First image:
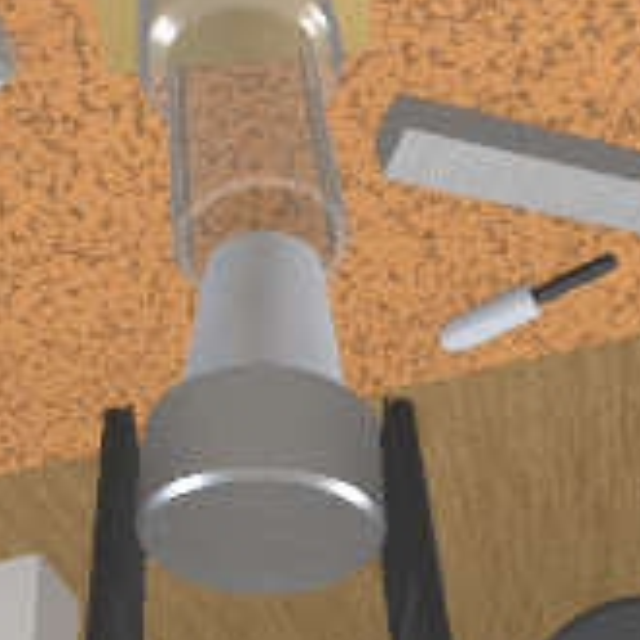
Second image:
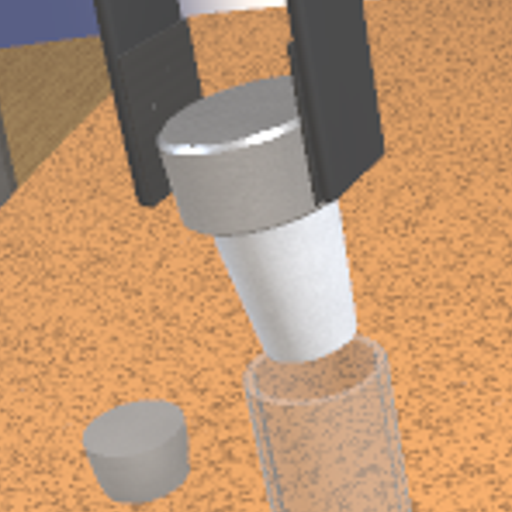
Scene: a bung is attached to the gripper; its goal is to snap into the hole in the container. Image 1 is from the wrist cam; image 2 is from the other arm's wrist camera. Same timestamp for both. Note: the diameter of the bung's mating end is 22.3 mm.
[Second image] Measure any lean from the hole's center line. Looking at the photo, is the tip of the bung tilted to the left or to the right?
To the right.
